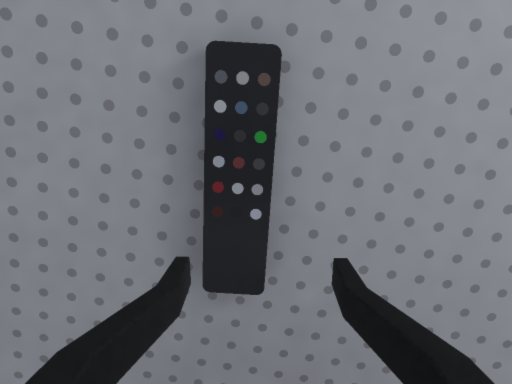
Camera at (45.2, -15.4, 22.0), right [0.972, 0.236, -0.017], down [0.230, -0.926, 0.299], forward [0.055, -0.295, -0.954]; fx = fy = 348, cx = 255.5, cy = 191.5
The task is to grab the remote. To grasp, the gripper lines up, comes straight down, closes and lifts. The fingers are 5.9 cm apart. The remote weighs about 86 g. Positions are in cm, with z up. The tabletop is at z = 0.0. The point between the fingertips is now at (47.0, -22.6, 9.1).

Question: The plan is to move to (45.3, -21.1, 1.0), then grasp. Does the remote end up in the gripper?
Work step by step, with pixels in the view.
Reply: Open fingertips: (193, 176) and (287, 176)
Their height above the table: 1.0 cm
Way in: clear.
The fingers overlap it by 0.7 cm from their tips.
Width at the pads: 4.1 cm
Once gripped, the pads press on it head-on.
Weight: about 86 g
Center of mass: (238, 178), 0.1 cm horizontally from the middle of where it's gripped
The pads can hold that.
Answer: Yes.

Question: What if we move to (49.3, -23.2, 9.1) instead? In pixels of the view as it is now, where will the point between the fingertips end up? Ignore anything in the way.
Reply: (310, 295)

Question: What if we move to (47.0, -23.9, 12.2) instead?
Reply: (252, 348)

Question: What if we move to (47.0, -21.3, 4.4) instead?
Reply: (267, 203)

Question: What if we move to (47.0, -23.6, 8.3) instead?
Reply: (255, 280)

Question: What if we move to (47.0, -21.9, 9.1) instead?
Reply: (265, 254)

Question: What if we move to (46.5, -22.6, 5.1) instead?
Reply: (251, 228)

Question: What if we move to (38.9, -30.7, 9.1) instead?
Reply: (53, 380)

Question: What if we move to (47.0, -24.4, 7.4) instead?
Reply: (252, 285)
